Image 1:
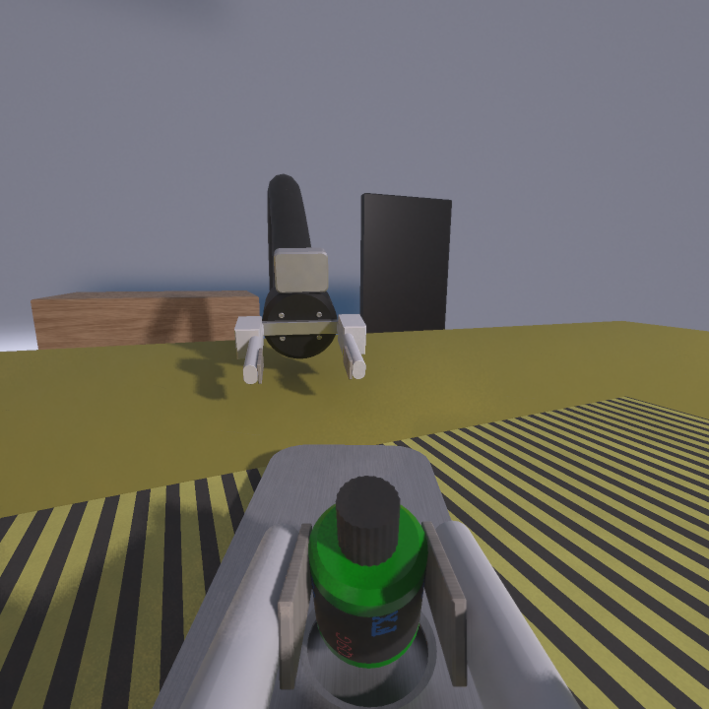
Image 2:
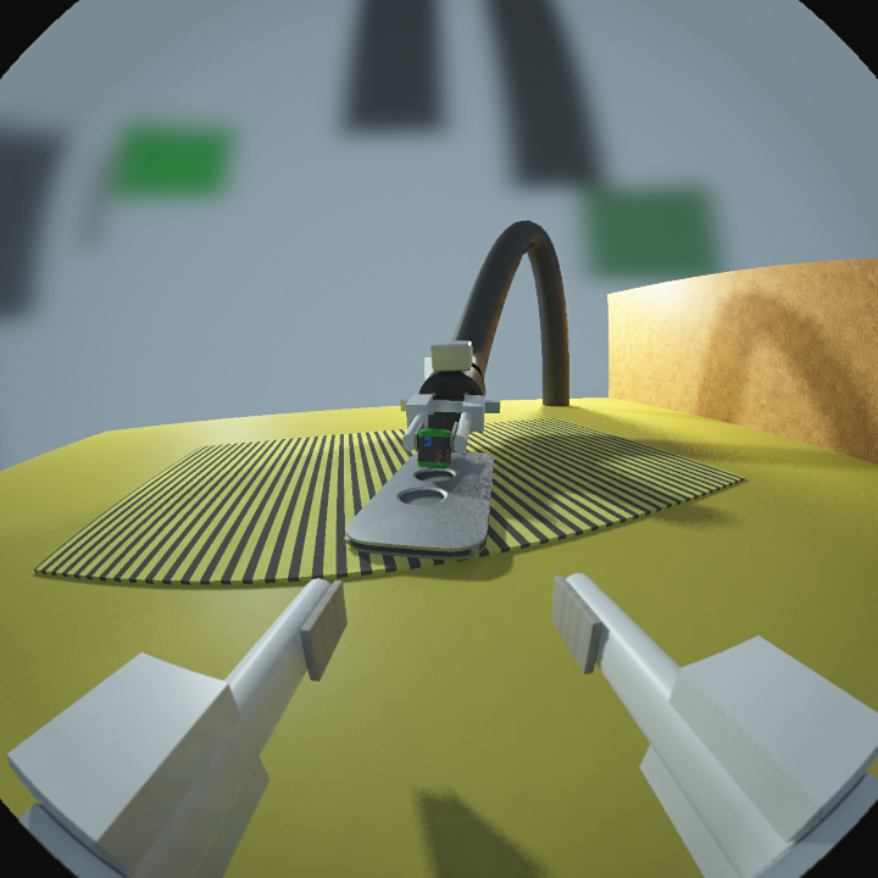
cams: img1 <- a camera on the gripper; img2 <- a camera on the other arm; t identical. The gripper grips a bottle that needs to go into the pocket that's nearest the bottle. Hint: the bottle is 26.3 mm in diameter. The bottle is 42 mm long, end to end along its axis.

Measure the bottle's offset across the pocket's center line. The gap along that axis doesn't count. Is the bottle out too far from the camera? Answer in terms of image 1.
Yes
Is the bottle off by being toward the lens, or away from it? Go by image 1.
Away from the lens, 2 mm.
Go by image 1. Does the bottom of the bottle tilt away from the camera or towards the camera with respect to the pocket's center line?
away
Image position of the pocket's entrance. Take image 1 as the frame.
(367, 638)
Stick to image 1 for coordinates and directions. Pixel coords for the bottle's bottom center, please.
(367, 610)
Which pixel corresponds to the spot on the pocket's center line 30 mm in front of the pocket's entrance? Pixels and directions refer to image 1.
(369, 534)
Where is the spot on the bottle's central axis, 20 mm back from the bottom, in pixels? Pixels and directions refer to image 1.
(367, 564)
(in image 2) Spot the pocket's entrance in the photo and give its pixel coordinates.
(434, 474)
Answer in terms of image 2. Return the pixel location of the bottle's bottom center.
(433, 468)
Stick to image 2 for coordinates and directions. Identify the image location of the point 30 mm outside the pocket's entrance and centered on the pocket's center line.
(433, 437)
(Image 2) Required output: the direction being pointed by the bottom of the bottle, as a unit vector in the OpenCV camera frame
[-0.05, 1.00, -0.09]
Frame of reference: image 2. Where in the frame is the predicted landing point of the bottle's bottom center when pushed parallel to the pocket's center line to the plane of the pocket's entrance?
(433, 475)
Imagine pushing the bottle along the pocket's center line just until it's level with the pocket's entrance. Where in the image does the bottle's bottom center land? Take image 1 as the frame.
(367, 630)
